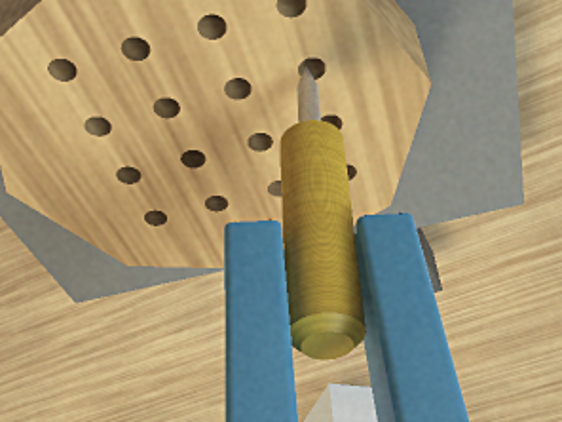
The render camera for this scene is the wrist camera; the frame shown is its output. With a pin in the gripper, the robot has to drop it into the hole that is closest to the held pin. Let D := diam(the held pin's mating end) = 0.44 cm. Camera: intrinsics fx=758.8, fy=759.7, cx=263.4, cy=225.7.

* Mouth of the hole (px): (312, 69)
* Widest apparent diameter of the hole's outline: 28 px
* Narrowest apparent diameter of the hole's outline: 22 px
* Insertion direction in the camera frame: [-0.05, -0.76, 0.65]

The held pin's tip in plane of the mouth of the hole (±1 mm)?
Yes
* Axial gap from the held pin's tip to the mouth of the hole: 0.2 mm
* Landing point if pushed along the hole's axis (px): (305, 67)

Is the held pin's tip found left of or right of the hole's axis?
Left

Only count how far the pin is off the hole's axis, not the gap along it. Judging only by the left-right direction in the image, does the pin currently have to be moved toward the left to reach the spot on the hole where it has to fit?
No

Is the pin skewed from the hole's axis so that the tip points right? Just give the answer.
Yes

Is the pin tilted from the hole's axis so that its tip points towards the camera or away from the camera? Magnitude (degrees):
0°

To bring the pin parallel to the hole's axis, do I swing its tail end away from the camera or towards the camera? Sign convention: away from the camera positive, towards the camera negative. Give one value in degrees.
0
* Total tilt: 2°
